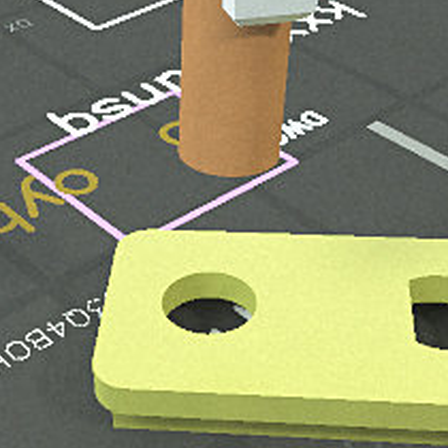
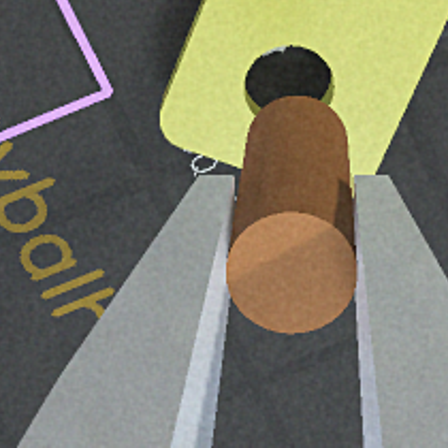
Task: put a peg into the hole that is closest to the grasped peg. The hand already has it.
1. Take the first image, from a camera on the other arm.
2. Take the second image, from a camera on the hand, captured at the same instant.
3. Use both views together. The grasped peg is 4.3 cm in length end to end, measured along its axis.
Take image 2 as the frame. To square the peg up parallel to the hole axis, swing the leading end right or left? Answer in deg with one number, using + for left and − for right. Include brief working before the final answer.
Leading end at (297, 143)
30 mm back along its center line: (293, 227)
If it were straight, that would be at (311, 242)
The difference has a component of 15.5 px left
At about 7.3 px/mm, that's 15.5 / 7.3 = 2.1 mm
Its rear end leans asin(2.1 / 30) = 4° that way, so its leading end points right
So: 4
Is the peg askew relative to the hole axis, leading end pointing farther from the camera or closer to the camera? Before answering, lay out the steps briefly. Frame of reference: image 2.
Leading end at (297, 143)
30 mm back along its center line: (293, 227)
If it were straight, that would be at (311, 242)
The difference has a component of 16.8 px closer to the camera
At about 6.44 px/mm, that's 16.8 / 6.44 = 2.6 mm
Its rear end leans asin(2.6 / 30) = 5° that way, so its leading end points farther from the camera
So: Farther
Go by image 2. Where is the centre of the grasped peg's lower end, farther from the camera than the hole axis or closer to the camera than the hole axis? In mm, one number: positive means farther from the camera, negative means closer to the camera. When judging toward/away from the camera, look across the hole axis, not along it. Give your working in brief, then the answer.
Image 2: leading end at (297, 143), hole at (289, 87)
Image 1: leading end at (228, 152), hole at (209, 302)
Let g be the gap along the axis, d the offset away from image 2's camera, and s the offset to the right in image 2
s ≈ 0.0 mm
In image 2 it looks 9.2 mm out along the axis: 0.41 g + 0.91 d = 9.2
In image 1 it looks 24.6 mm out along the axis: 0.76 g - 0.29 d - 0.59 s = 24.6
Solving: g = 30.9 mm, d = -3.8 mm
So: -3.8
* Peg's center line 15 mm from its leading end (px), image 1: (233, 66)
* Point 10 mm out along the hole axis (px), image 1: (209, 259)
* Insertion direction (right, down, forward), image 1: [0.04, 0.77, 0.64]
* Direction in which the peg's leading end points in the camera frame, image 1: [-0.01, 0.83, 0.56]
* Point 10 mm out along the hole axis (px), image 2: (292, 109)
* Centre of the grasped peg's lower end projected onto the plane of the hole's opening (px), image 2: (286, 69)
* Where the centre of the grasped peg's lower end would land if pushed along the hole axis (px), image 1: (227, 296)
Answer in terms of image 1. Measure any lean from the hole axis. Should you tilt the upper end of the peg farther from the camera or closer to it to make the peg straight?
closer
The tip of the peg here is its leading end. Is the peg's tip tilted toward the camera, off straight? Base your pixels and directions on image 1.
Yes.
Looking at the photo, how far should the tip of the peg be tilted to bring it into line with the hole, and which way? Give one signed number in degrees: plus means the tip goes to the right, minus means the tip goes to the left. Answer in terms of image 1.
3°
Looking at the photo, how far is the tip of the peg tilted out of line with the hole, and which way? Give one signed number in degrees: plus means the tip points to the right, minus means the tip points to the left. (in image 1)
-3°
